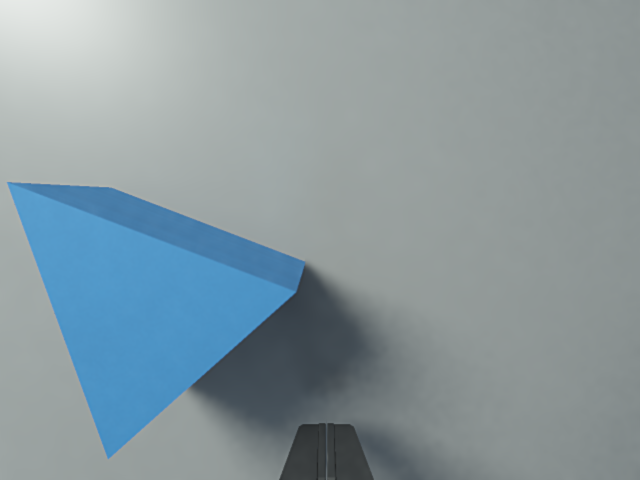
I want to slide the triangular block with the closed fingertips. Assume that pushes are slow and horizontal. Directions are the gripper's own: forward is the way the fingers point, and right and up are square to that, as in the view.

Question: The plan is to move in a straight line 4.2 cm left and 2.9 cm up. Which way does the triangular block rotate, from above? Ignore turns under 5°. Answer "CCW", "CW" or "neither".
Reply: CW
